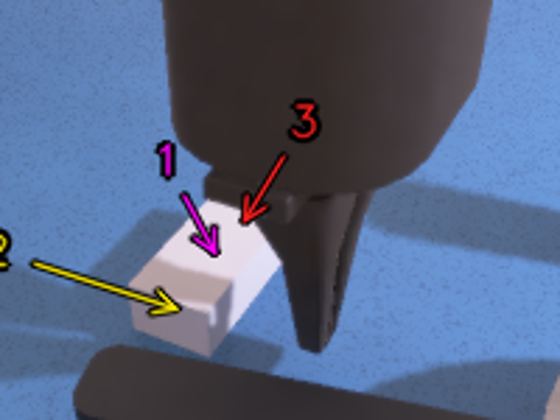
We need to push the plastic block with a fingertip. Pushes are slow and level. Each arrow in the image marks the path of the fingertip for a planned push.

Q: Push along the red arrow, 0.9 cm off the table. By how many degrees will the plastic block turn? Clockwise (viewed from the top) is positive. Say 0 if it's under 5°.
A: 0
